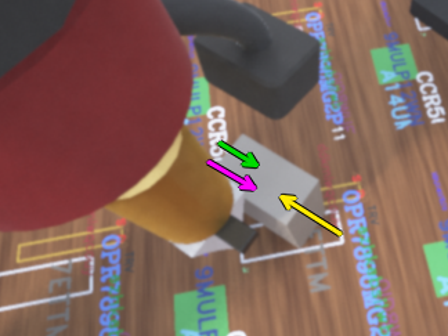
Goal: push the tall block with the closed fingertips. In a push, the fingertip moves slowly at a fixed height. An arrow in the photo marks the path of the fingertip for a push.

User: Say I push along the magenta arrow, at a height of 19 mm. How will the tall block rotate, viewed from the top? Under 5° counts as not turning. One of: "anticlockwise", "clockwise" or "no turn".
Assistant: no turn

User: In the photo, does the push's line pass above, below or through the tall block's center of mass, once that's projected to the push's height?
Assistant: Through it

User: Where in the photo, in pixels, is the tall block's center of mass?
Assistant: (273, 195)

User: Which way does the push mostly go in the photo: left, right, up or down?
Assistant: right

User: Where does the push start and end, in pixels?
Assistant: From (209, 162) to (253, 187)
